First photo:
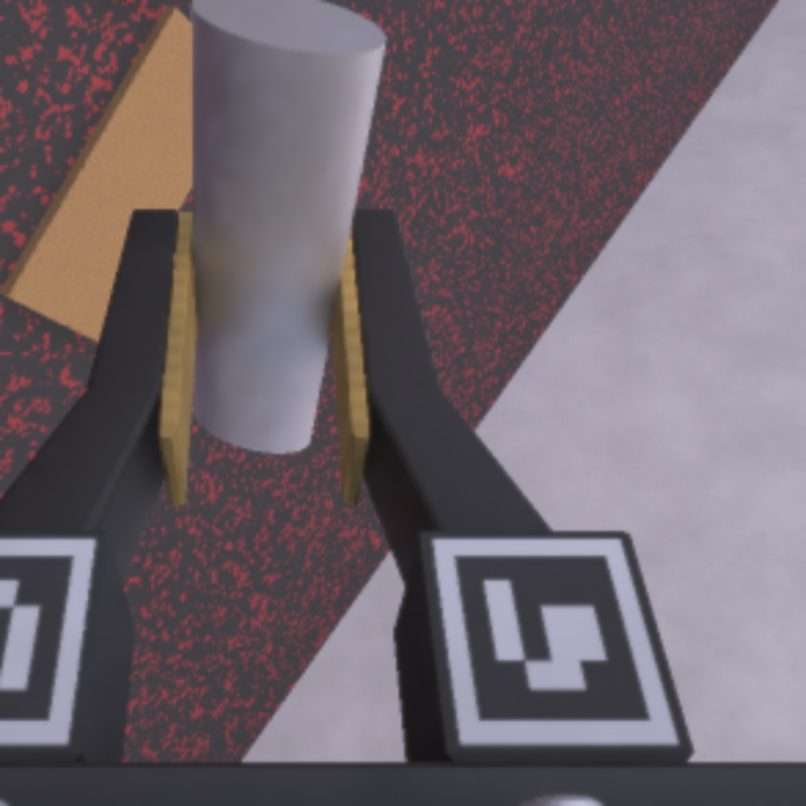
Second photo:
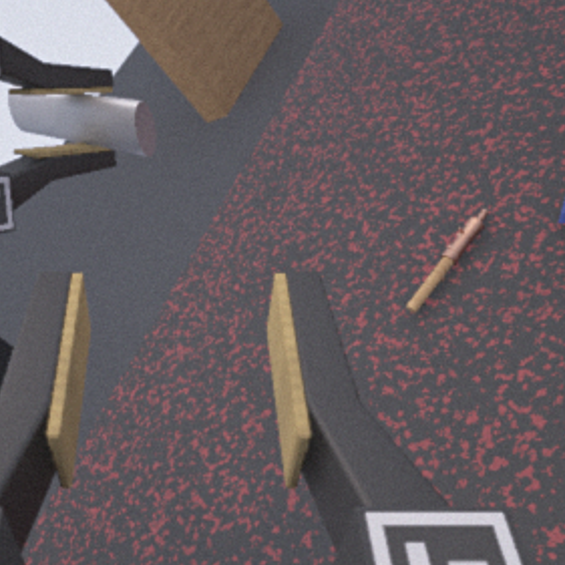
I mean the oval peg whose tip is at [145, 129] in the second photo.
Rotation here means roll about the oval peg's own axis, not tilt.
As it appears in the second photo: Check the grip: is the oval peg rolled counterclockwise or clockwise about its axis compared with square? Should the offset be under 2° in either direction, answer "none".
counterclockwise
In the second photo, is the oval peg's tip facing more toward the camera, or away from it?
toward
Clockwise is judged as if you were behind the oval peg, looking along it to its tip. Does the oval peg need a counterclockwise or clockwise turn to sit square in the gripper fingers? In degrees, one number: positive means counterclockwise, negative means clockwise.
16
